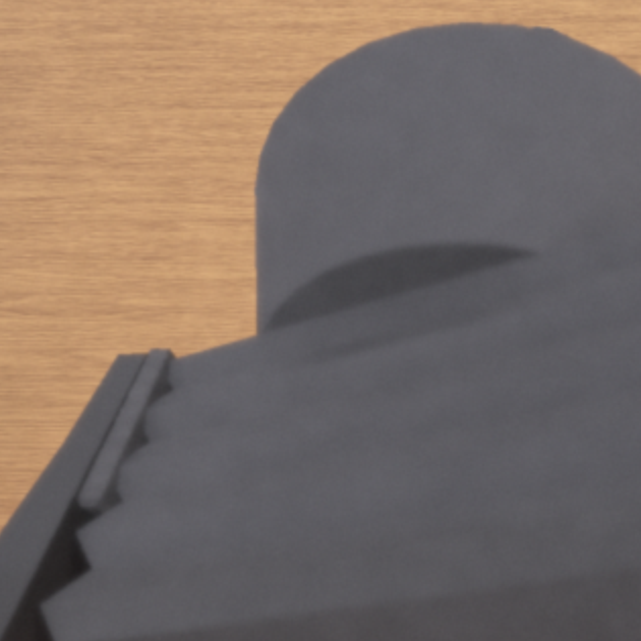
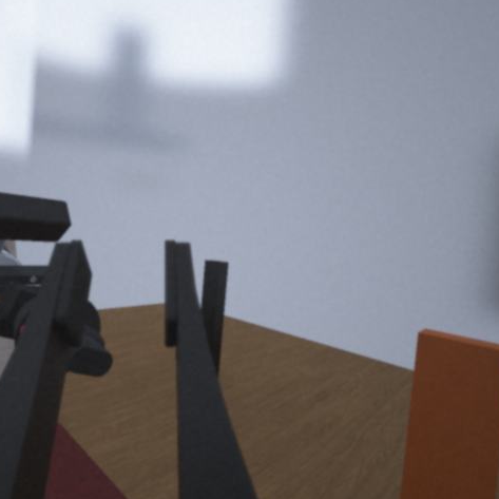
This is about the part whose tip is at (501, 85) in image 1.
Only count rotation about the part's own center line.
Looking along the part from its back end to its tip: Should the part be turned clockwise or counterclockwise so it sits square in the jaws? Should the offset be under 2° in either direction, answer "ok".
Clockwise
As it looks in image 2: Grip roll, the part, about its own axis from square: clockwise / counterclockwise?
Clockwise
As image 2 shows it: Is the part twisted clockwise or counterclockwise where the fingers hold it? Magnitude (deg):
Clockwise, 21°
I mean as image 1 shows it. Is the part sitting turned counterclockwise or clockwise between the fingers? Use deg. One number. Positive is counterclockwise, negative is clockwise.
21
